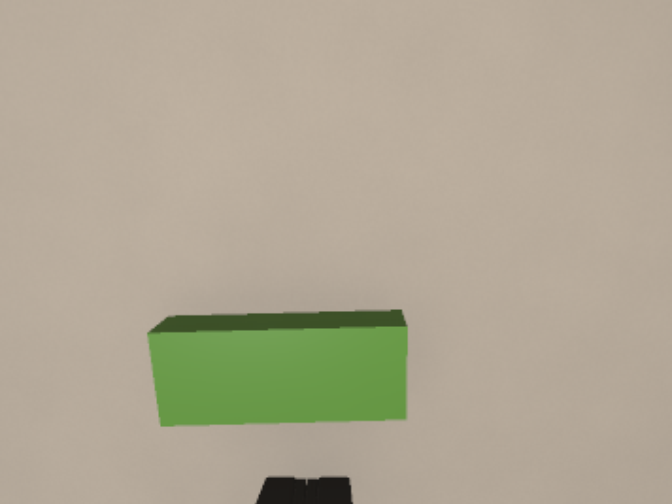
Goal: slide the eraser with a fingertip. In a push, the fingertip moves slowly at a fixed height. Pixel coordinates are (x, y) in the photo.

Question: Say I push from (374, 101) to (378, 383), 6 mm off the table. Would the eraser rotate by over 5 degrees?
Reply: Yes.

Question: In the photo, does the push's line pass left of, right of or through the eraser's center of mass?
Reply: Right of it

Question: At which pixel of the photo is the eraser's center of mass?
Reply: (284, 366)

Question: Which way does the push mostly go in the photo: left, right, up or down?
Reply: down
